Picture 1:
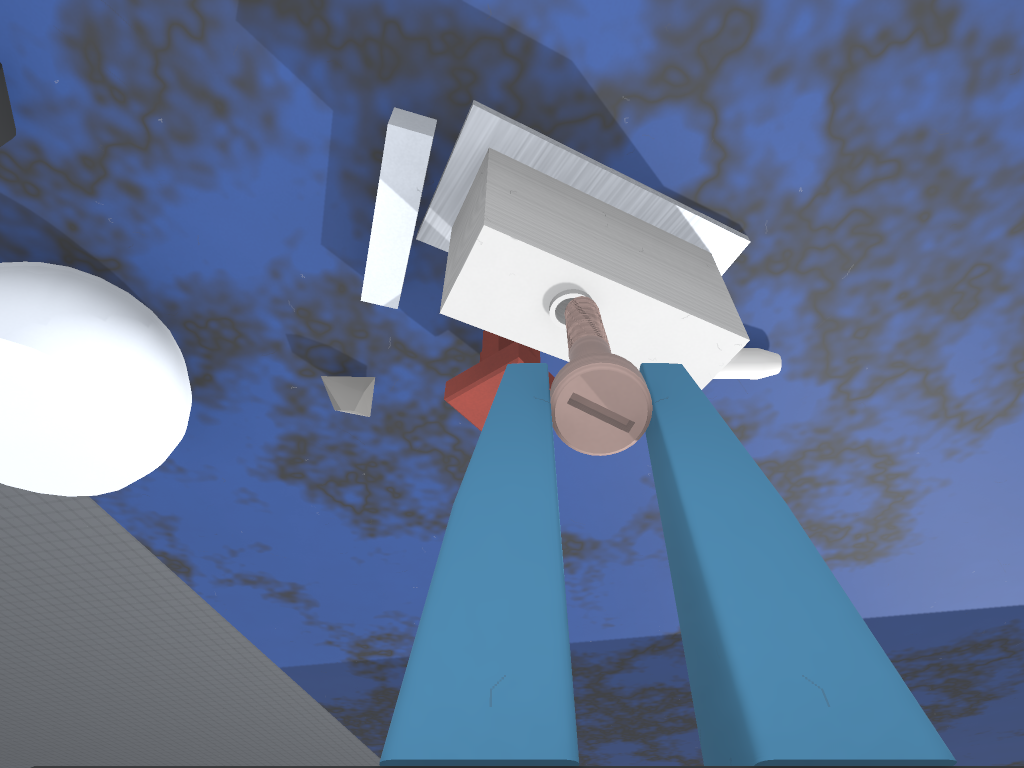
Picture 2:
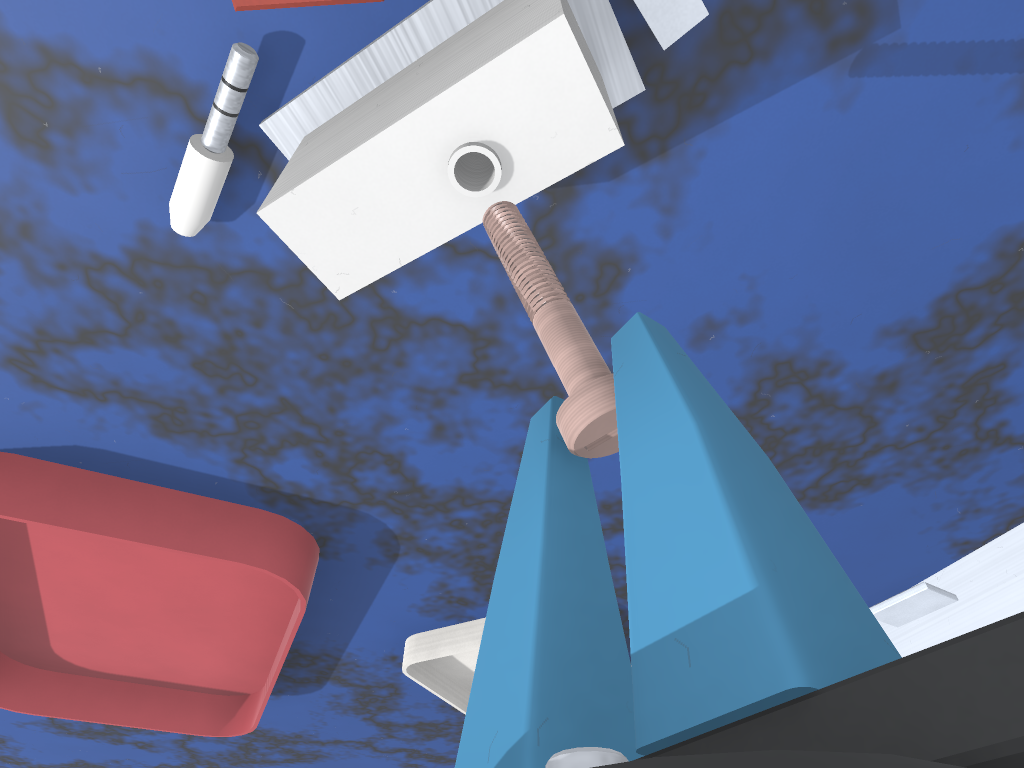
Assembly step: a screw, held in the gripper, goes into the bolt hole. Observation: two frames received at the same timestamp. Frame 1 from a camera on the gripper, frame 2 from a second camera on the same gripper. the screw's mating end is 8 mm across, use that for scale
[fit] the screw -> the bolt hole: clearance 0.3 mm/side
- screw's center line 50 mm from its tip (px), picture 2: [601, 406]
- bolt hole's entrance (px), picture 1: [572, 312]
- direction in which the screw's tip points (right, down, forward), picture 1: [0.05, -0.38, 0.92]
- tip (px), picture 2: [500, 216]

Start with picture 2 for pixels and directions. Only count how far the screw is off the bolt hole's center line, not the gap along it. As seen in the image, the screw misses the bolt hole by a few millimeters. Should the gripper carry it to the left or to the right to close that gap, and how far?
To the left, 5.9 mm
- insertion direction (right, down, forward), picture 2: [0.00, -0.69, 0.73]
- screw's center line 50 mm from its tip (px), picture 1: [598, 399]

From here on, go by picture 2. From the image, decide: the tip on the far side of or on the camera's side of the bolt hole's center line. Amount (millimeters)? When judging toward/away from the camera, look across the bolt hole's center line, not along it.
far side, 4.4 mm

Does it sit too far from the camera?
Yes.
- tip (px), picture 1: [581, 312]

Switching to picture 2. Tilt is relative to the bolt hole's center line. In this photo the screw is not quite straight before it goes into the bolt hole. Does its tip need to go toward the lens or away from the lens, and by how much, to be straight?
Away from the lens, 7.7°

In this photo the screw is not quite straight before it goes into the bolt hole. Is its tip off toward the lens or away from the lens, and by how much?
Toward the lens, 7.7°
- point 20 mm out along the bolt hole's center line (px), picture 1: [578, 365]
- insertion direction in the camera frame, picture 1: [0.00, -0.69, 0.73]
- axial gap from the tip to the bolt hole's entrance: 10.0 mm
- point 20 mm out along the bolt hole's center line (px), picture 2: [469, 219]
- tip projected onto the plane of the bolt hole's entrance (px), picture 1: [578, 287]
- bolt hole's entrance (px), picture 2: [474, 172]
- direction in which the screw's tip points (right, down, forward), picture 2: [-0.33, -0.75, 0.57]
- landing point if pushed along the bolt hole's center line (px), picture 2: [500, 194]

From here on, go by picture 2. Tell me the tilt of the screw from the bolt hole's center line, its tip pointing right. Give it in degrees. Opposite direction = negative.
-20.0

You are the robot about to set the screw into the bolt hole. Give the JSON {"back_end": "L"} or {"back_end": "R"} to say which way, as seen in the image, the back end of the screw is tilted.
{"back_end": "R"}

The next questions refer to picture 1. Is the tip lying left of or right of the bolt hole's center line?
right
